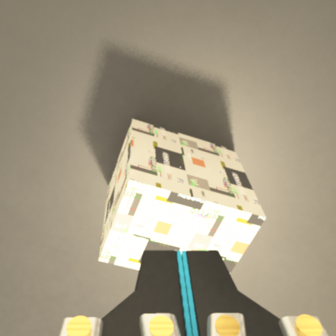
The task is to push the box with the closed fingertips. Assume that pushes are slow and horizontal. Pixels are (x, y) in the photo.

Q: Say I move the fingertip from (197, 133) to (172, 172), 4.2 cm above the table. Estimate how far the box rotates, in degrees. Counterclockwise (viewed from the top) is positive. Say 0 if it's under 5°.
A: 18
